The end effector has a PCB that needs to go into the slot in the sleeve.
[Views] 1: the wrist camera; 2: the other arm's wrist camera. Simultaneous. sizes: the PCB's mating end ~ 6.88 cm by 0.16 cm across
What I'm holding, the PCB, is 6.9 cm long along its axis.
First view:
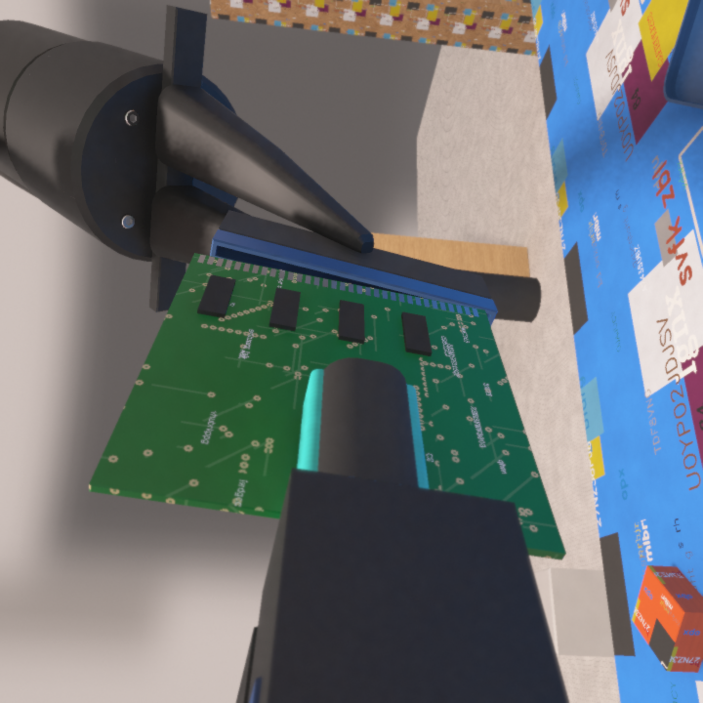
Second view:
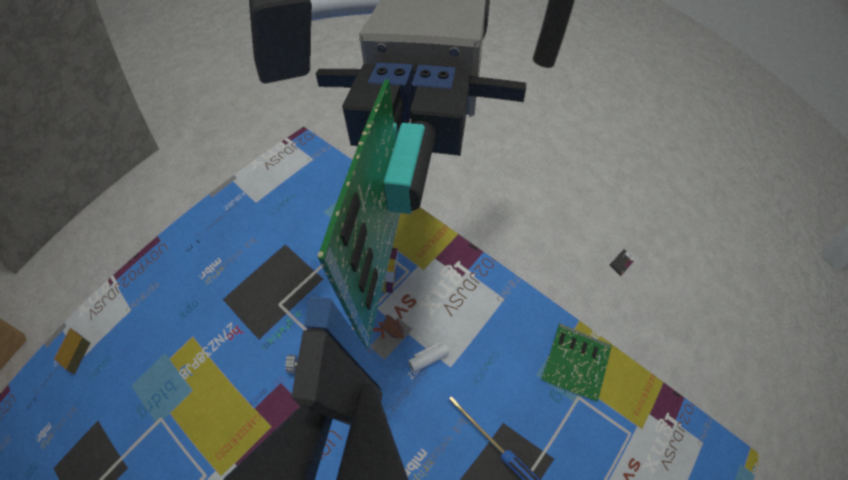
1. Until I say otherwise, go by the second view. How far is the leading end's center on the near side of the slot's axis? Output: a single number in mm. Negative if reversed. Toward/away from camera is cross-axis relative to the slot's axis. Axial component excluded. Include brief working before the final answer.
The second view: leading end at (348, 315), slot at (356, 344)
The first view: leading end at (343, 285), slot at (356, 285)
Let g be the gap along the axis, d the offset away from the second view's camera, and s the offset to the right in the second view
s ≈ -3.7 mm
In the second view it looks 8.3 mm out along the axis: 0.97 g - 0.26 d = 8.3
In the first view it looks -3.0 mm across the axis (right is positive): 1.0 d = -3.0
Solving: g = 7.8 mm, d = -3.0 mm
=> 3.0
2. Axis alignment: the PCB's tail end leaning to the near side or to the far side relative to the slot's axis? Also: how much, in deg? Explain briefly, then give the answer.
Leading end at (348, 315)
30 mm back along its center line: (370, 233)
If it were straight, that would be at (362, 231)
The difference has a component of 0.1 px to the far side
At about 1.55 px/mm, that's 0.1 / 1.55 = 0.1 mm
Its tail end leans asin(0.1 / 30) = 0° that way
=> 0 deg
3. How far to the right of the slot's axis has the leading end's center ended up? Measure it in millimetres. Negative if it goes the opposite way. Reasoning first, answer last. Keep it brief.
Leading end at (348, 315), slot at (356, 344)
Gap along the axis ≈ 7.8 mm
Pushed straight in, it lands at (344, 340)
Its miss has a component of 12.6 px left
Scale that way ≈ 3.36 px/mm
Offset = 12.6 / 3.36 = 3.8 mm
=> -3.8
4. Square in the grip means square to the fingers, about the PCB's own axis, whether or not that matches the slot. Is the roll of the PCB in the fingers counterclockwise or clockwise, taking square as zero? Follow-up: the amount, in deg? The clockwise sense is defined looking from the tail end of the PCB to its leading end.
0 deg
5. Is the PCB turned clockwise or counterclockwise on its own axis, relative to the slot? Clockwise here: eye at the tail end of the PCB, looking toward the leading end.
Counterclockwise
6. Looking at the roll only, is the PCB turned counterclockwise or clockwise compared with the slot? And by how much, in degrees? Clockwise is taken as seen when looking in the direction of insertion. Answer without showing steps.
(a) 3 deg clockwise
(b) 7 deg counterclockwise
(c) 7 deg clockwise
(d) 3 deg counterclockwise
d
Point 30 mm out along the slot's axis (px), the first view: (357, 345)
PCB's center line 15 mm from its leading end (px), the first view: (342, 319)
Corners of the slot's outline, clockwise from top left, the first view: (217, 245), (490, 314), (486, 323), (216, 256)
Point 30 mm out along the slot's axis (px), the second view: (369, 257)
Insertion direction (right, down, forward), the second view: [-0.07, 0.84, -0.53]
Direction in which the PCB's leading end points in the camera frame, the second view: [-0.16, 0.82, -0.54]
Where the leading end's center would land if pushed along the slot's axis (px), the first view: (344, 272)
